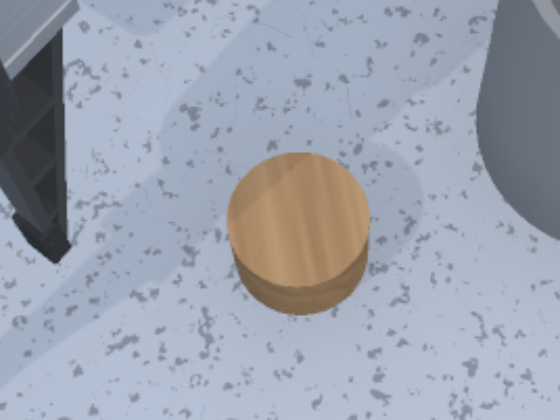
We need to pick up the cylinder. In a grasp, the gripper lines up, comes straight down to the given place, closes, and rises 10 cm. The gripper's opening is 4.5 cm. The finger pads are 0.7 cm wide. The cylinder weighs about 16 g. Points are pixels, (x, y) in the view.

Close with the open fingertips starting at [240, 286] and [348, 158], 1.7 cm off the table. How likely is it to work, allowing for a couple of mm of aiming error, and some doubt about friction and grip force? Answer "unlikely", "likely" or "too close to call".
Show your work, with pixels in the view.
Way in: clear.
The fingers overlap it by 0.9 cm from their tips.
Width at the pads: 3.5 cm
Once gripped, the pads press on it head-on.
Weight: about 16 g
Center of mass: [299, 235], 0.2 cm horizontally from the middle of where it's gripped
The pads can hold that.
Answer: likely
